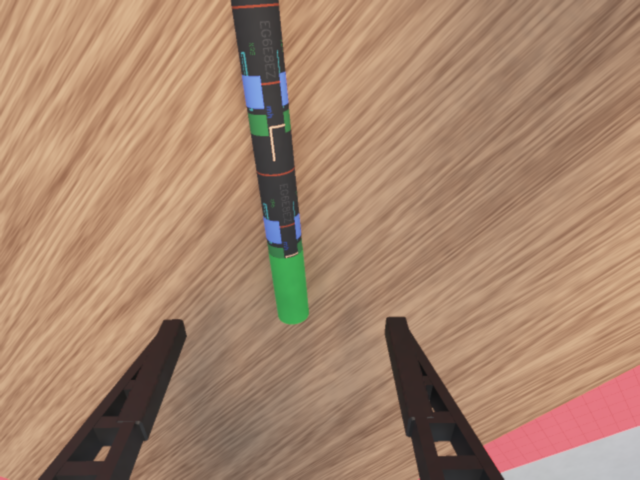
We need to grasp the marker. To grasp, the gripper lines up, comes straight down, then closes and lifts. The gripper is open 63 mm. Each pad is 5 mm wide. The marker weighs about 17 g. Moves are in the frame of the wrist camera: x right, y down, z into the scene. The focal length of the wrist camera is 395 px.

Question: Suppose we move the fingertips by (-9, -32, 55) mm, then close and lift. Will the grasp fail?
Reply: No.

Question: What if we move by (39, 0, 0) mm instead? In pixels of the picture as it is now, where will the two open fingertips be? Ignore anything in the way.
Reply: (309, 327) and (508, 325)

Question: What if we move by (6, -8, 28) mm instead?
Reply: (225, 290) and (387, 288)
